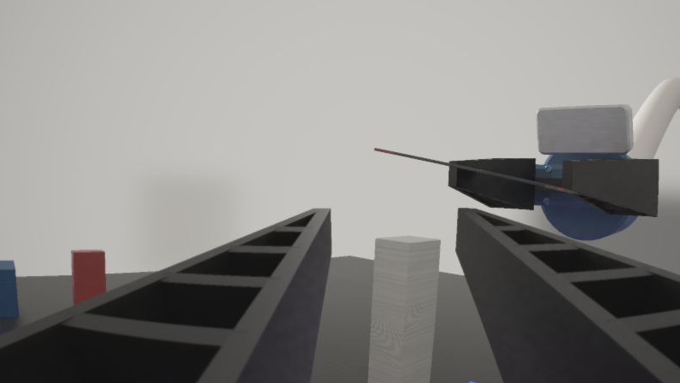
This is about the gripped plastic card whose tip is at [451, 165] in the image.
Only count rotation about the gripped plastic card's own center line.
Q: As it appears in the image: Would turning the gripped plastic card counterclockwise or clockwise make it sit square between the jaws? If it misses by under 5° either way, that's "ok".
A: counterclockwise
